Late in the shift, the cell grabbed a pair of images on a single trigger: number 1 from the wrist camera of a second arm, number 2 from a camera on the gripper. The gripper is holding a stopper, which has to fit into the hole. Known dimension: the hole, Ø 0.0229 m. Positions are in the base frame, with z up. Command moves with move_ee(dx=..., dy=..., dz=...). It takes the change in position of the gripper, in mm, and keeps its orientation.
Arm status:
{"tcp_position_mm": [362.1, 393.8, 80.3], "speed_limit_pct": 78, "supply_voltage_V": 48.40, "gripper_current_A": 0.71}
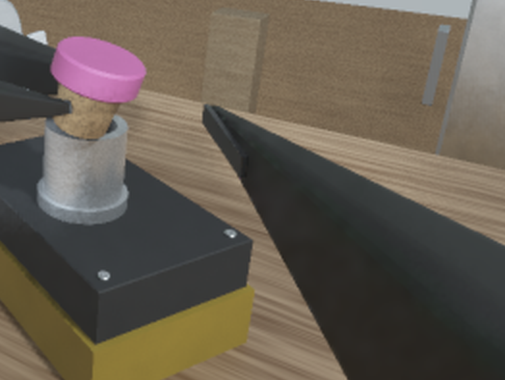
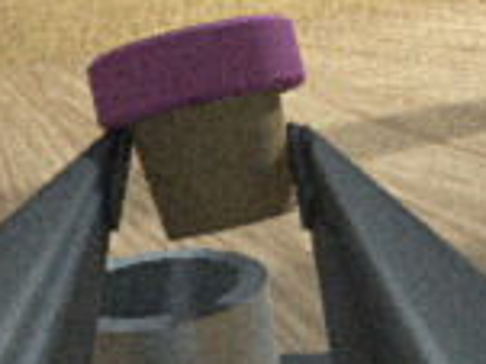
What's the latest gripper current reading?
0.71 A
